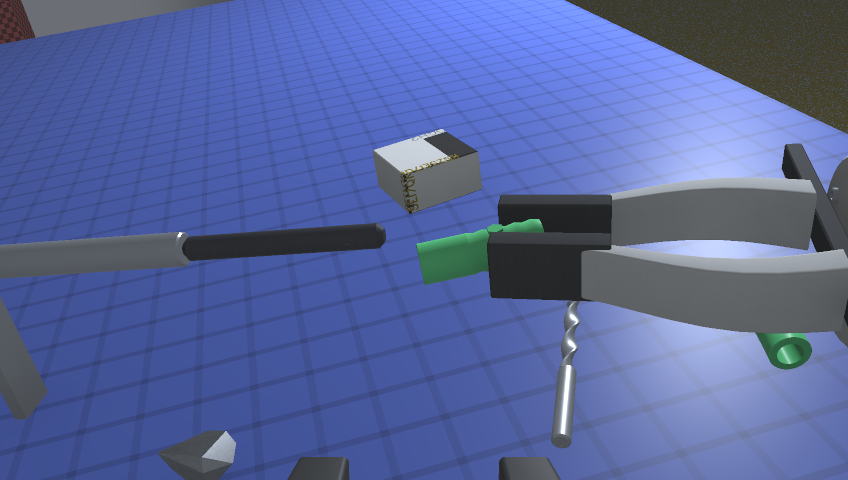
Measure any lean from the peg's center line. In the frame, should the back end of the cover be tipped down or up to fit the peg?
down

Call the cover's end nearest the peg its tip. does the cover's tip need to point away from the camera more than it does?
yes

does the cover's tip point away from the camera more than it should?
no

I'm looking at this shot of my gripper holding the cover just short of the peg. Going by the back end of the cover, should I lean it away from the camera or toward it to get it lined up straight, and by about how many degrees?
Toward the camera, 9°

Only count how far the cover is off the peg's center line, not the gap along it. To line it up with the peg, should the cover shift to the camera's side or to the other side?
the camera's side

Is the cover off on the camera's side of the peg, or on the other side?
the other side

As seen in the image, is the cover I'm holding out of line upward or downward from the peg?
downward

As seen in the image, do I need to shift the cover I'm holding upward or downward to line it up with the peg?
upward
